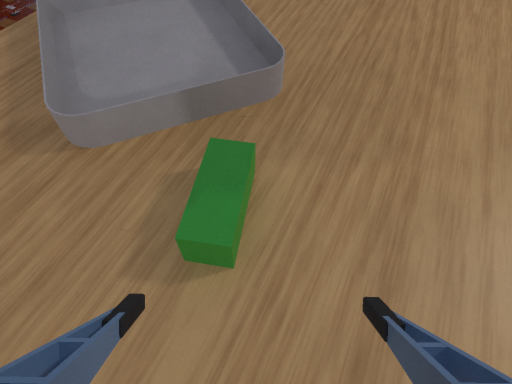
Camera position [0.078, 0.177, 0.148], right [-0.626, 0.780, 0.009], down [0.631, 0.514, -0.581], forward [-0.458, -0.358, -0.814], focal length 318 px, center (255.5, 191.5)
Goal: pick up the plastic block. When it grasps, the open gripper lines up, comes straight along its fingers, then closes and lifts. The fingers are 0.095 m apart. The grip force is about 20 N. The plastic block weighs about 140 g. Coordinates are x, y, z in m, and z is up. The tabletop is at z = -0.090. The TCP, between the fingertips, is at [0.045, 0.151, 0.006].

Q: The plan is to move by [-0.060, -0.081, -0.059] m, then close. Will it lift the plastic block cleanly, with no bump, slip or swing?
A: Yes.
